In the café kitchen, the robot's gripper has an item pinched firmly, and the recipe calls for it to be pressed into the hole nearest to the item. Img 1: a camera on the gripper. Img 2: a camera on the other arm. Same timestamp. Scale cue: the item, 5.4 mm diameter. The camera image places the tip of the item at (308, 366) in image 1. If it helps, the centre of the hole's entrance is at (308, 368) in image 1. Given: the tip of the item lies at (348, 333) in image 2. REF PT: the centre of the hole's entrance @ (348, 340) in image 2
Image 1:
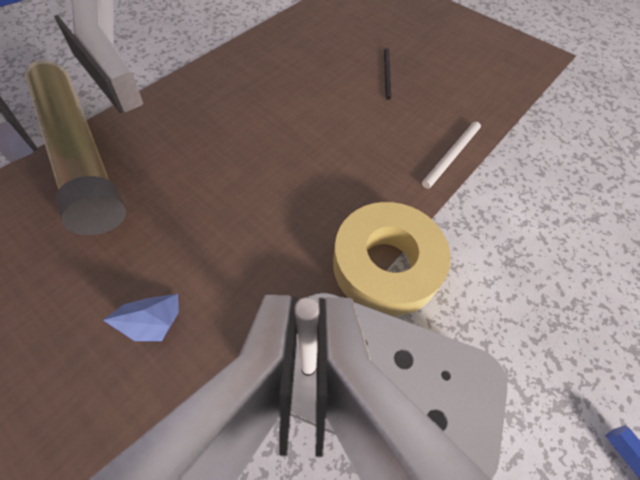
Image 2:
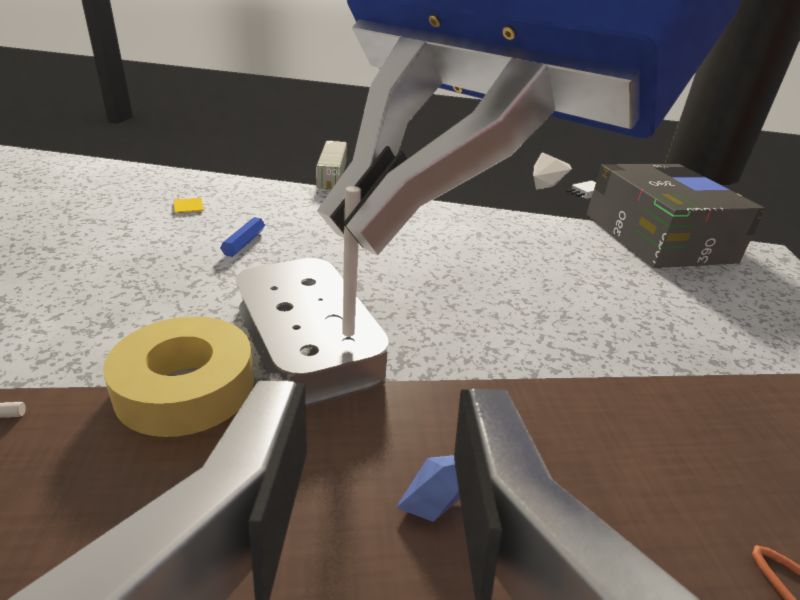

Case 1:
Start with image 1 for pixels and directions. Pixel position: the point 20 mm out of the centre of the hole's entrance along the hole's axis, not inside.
(308, 356)

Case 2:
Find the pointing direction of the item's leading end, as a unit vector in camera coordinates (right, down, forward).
[-0.02, 0.51, 0.86]

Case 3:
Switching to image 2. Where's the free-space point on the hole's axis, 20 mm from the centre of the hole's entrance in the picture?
(349, 300)

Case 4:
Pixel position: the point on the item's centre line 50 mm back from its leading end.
(351, 222)

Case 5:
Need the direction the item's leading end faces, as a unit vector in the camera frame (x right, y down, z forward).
[-0.08, 0.83, 0.55]

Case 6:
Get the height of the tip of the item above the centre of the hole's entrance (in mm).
3.9 mm

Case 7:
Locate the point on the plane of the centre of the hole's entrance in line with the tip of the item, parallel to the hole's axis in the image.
(348, 340)

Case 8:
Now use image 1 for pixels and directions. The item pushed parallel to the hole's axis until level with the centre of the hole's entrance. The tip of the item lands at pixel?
(308, 368)

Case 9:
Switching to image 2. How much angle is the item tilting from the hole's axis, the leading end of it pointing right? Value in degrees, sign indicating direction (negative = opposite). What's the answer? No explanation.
0

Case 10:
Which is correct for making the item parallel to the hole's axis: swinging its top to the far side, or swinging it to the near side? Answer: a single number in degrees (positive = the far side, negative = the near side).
0

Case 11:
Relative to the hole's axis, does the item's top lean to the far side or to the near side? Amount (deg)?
0 deg
